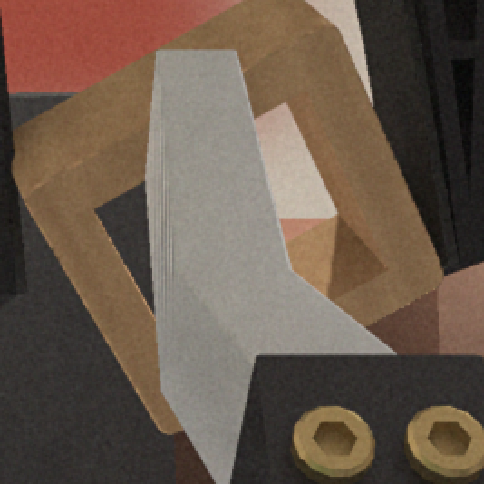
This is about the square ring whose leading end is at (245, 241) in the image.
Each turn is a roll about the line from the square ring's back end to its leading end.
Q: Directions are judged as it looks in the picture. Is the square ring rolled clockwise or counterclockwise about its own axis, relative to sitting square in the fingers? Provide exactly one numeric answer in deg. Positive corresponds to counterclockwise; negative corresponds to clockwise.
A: 29.7
